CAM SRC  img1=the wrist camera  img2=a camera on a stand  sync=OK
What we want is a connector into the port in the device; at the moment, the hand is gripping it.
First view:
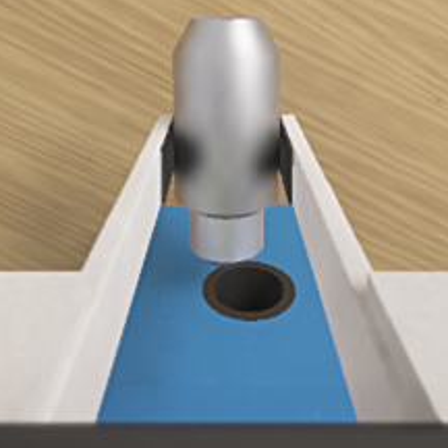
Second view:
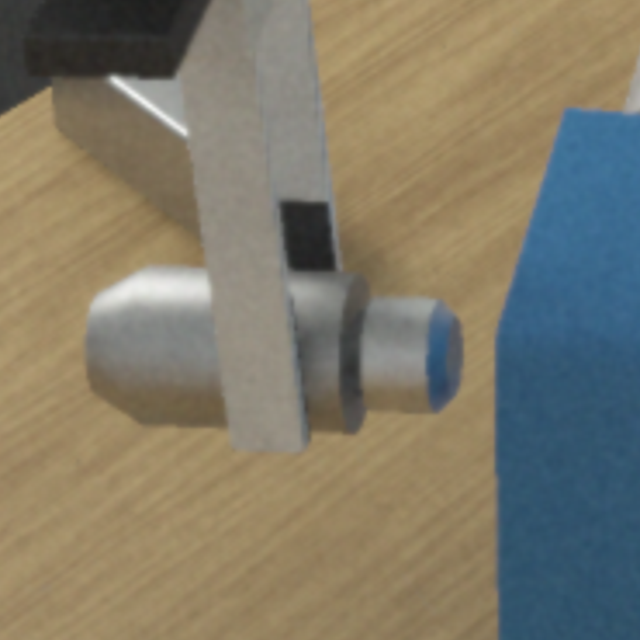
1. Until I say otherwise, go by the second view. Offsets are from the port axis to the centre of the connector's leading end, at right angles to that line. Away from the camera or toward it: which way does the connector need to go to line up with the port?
away

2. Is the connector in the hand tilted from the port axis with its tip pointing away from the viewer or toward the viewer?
Toward

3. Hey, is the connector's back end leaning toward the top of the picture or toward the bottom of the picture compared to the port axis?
Down

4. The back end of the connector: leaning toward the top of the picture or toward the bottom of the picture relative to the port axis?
Down

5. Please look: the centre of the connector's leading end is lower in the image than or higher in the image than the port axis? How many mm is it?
Lower, 0.5 mm
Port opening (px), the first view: [248, 288]
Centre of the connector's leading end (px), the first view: [226, 253]
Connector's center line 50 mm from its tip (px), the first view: [226, 24]
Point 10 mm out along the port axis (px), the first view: [249, 249]
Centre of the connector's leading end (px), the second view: [455, 357]
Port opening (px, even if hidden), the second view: [538, 361]
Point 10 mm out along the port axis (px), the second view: [468, 355]
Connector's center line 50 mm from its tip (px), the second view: [109, 344]
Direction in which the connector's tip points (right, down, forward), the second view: [0.97, 0.01, -0.22]
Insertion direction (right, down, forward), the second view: [0.98, 0.08, -0.19]
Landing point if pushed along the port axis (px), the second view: [532, 364]
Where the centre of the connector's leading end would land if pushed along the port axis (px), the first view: [226, 297]
